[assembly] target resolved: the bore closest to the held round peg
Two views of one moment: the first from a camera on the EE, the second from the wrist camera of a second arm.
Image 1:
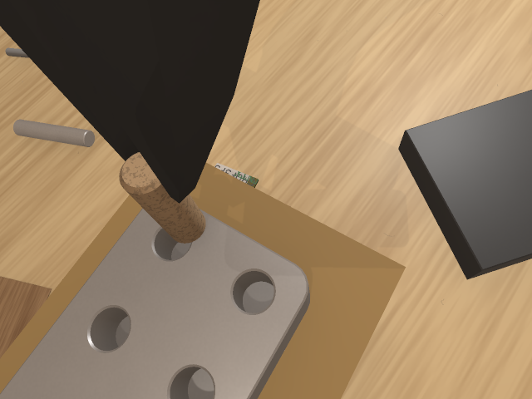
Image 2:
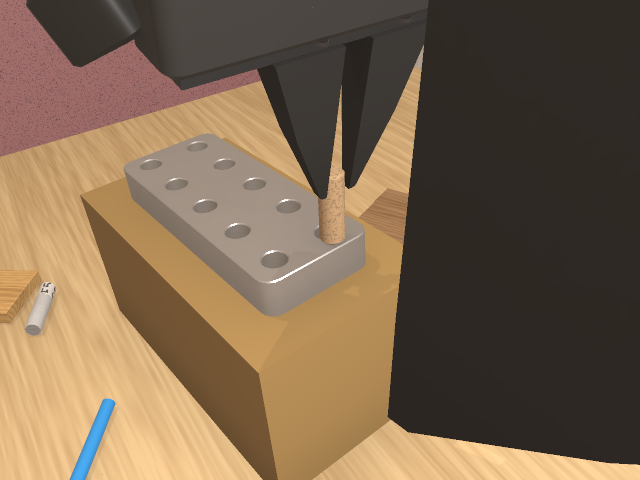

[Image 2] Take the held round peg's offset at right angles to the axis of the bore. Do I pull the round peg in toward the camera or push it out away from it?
Push it out away from the camera, 6.2 mm.
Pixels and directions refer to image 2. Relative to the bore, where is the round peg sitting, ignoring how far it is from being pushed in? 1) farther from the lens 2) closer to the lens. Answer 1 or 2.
2
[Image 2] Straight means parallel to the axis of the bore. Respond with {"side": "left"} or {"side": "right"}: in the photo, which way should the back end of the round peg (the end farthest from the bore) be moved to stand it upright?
{"side": "left"}
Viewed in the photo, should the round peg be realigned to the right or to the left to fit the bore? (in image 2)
Left
